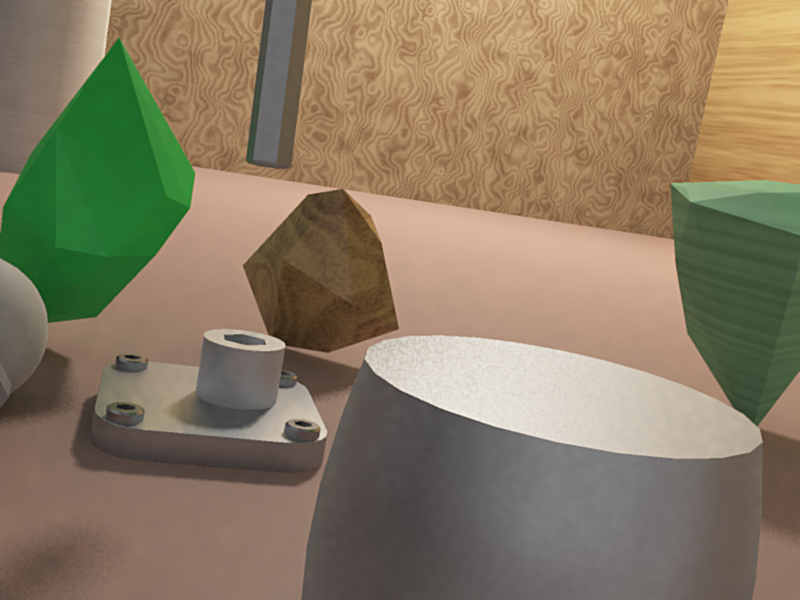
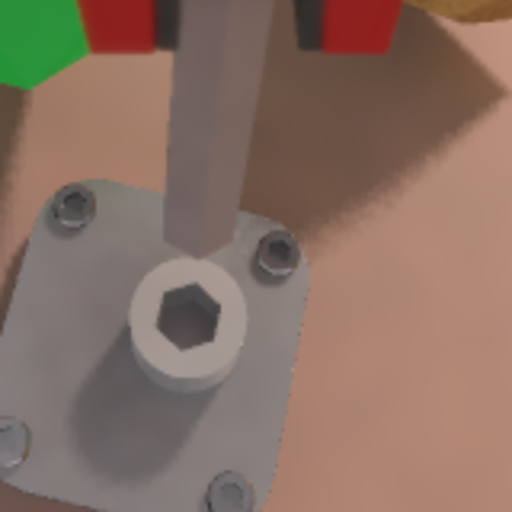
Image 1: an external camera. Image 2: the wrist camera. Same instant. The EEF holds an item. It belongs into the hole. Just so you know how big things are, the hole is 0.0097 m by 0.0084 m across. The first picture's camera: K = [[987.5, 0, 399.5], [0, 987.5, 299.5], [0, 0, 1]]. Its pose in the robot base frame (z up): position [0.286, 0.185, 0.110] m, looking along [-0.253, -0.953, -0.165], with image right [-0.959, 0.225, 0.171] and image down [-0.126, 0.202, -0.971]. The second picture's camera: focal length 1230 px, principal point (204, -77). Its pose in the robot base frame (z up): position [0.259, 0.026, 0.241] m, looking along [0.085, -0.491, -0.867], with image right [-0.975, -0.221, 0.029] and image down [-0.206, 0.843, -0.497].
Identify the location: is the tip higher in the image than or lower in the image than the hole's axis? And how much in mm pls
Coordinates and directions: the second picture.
Higher, 2.9 mm
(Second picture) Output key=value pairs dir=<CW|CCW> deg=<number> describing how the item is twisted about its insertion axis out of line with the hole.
dir=CCW deg=13
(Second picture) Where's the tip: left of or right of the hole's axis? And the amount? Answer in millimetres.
Right, 0.4 mm
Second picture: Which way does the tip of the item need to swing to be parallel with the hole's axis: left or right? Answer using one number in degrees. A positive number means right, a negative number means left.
1
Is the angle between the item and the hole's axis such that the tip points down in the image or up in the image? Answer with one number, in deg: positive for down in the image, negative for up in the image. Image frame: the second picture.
8
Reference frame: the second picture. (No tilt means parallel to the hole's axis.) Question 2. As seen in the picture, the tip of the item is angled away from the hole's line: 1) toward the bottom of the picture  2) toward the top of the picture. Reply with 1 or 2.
1
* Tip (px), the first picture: (268, 166)
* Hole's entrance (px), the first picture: (244, 339)
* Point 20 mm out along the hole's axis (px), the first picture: (259, 242)
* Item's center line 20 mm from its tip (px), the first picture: (280, 66)
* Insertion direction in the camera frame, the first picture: [-0.17, 0.97, 0.17]
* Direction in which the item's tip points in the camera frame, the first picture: [-0.13, 0.99, 0.03]
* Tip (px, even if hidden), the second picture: (197, 224)
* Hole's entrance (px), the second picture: (188, 316)
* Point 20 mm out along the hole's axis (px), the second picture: (191, 281)
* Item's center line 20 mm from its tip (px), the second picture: (207, 143)
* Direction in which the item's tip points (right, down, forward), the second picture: [-0.05, 0.61, 0.79]
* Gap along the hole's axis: 35.1 mm
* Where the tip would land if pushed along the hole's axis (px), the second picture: (191, 295)
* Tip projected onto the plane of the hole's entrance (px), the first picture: (242, 336)
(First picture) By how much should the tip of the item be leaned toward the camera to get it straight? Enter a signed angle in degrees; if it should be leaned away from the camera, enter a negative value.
-8°
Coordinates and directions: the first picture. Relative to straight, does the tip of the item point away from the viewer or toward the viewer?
toward
